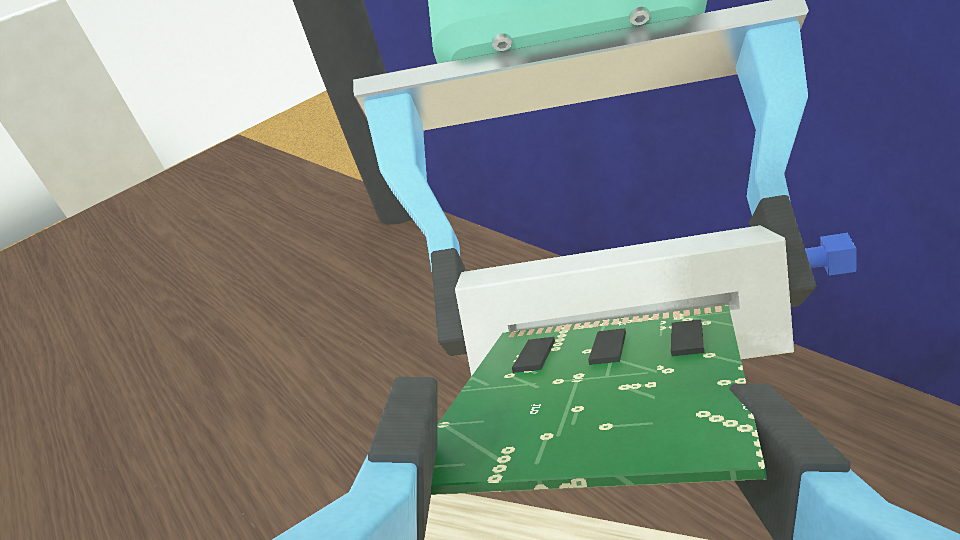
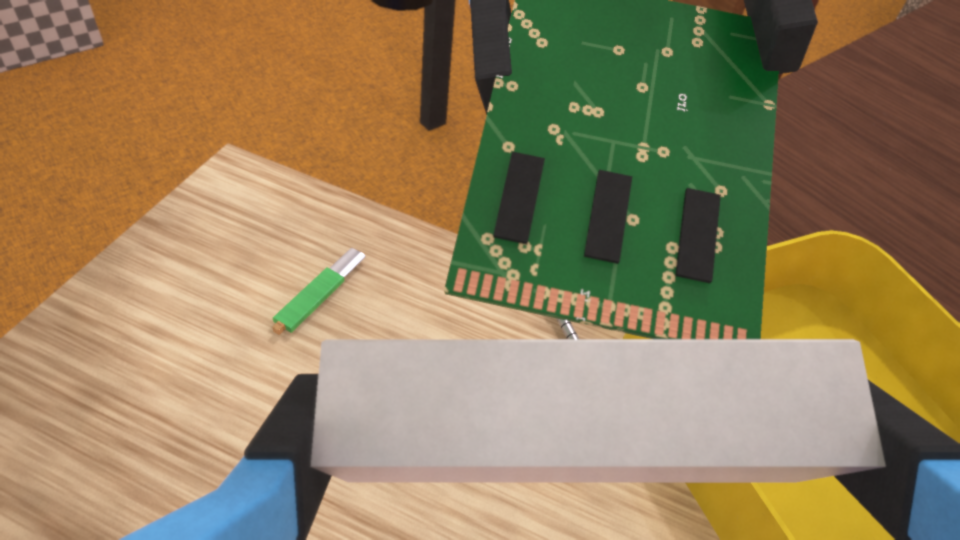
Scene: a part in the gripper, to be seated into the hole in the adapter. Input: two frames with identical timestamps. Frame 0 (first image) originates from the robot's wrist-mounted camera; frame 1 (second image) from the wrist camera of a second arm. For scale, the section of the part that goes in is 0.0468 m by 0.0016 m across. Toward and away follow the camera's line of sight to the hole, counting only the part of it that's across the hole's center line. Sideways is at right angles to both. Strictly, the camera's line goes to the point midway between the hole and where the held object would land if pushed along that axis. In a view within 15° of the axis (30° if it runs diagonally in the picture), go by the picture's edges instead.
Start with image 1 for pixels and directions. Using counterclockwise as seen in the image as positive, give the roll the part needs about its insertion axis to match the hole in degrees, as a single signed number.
-3
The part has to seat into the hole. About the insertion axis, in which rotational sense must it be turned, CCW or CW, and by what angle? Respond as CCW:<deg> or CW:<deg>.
CW:3
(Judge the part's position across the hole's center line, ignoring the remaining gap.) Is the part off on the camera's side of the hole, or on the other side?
the camera's side
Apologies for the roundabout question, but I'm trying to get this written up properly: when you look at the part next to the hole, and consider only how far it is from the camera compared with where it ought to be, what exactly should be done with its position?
Move it farther from the camera
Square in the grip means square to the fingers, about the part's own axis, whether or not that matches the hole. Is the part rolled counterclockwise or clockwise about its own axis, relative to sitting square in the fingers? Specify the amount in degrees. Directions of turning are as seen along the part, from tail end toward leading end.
counterclockwise, 14 degrees
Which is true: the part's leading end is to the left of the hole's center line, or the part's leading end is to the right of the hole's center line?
left
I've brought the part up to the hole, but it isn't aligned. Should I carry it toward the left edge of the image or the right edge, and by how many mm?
The right edge, 3 mm
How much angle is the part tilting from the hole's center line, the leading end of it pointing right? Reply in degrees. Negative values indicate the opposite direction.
+12
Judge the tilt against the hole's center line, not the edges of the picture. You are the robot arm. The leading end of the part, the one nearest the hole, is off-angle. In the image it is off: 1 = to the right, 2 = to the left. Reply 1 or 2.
1
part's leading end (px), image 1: [610, 322]
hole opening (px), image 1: [622, 317]
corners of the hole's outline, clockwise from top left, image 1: [507, 325], [738, 291], [740, 308], [510, 342]
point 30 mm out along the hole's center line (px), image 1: [645, 369]
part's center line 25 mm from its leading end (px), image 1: [597, 369]
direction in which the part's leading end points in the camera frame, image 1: [0.27, -0.25, 0.93]
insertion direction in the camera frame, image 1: [0.07, -0.23, 0.97]
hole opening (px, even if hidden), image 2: [580, 360]
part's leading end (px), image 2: [599, 326]
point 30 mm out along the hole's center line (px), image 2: [570, 178]
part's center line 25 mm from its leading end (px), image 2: [622, 178]
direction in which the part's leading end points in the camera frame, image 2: [-0.21, 0.91, -0.35]
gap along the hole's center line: 5 mm
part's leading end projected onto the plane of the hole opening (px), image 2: [601, 359]
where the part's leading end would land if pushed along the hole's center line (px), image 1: [607, 315]
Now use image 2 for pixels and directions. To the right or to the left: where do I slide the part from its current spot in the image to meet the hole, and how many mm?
To the left, 3 mm
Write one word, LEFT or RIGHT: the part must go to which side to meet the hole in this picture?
LEFT
